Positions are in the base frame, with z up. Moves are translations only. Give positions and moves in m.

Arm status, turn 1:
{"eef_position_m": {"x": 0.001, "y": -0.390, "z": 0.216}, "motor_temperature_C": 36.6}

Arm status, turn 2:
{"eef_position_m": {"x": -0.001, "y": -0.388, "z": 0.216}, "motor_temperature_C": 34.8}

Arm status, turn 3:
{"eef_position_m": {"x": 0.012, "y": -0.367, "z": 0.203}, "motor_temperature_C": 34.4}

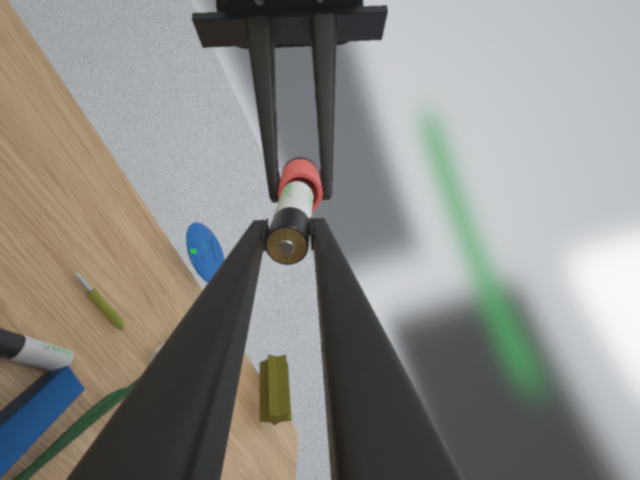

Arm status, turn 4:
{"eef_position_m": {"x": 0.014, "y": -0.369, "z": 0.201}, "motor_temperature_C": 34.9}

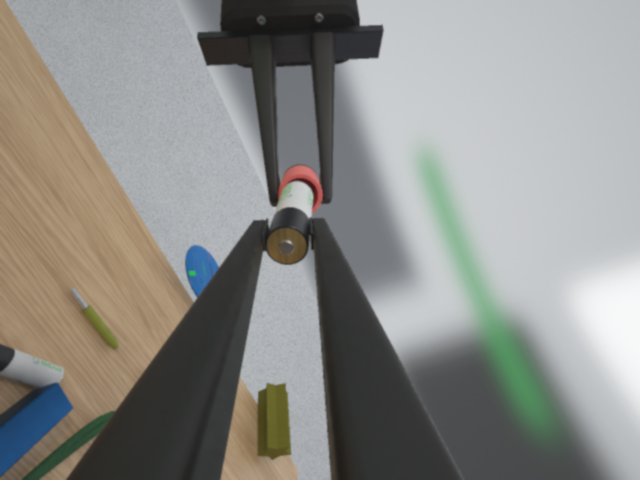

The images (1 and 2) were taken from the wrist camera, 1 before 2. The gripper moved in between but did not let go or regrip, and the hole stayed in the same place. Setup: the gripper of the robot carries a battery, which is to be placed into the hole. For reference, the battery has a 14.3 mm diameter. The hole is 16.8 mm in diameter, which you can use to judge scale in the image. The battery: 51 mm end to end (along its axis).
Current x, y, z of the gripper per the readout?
{"x": 0.014, "y": -0.369, "z": 0.201}

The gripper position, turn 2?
{"x": -0.001, "y": -0.388, "z": 0.216}
